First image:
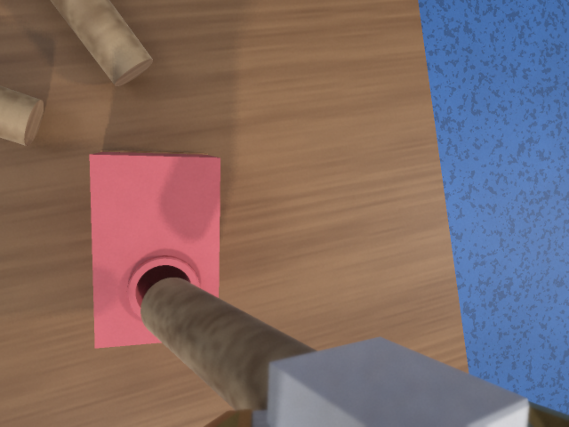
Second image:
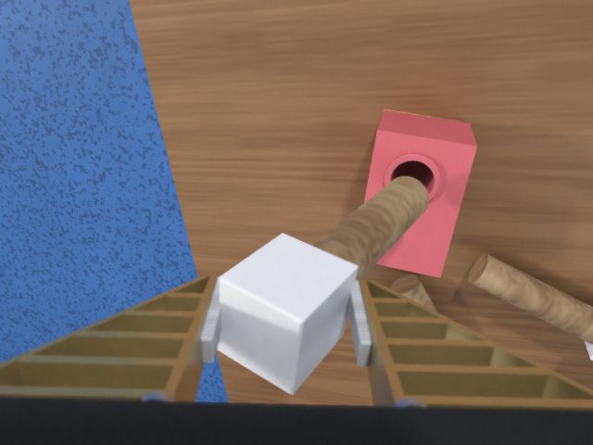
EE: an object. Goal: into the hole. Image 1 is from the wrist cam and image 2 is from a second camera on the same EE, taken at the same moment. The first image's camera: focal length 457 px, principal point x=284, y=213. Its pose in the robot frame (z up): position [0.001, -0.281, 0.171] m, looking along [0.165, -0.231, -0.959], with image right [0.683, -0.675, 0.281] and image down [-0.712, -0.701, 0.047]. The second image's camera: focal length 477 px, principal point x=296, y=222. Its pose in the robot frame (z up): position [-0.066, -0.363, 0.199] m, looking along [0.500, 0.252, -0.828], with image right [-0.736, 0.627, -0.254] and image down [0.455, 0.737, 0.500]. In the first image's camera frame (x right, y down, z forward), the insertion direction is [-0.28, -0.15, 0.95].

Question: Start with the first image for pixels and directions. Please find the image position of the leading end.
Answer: x=170, y=306

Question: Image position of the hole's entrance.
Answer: x=164, y=291

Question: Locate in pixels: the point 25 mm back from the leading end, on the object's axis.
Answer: x=213, y=337

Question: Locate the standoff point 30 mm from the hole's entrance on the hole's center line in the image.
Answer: x=168, y=333

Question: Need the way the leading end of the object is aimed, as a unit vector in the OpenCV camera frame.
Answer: [-0.57, -0.09, 0.82]

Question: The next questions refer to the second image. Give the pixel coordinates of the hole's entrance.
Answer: x=412, y=181

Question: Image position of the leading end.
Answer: x=407, y=197

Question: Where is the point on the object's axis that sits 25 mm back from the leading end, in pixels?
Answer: x=376, y=225

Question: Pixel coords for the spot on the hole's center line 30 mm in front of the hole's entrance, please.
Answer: x=409, y=213

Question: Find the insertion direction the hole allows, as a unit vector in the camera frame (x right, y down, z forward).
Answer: [0.24, -0.41, 0.88]

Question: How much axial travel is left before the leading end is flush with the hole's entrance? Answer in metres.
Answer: 0.015 m

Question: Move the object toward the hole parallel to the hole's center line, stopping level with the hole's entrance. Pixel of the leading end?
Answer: x=408, y=182

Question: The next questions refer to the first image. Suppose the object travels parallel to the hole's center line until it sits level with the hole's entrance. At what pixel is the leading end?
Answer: x=168, y=289

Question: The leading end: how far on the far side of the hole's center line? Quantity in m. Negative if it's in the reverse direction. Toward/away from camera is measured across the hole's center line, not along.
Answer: -0.001

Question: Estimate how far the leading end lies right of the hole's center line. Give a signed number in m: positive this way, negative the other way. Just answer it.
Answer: 0.001

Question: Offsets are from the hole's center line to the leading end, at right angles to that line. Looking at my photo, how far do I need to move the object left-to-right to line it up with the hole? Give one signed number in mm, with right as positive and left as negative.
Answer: -1 mm

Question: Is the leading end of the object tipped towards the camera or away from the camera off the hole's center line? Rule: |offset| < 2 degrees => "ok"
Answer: ok

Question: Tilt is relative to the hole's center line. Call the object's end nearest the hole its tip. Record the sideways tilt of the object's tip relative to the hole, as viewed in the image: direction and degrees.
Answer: Left, 18°

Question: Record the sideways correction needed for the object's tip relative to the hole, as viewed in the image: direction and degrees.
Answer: Right, 18°
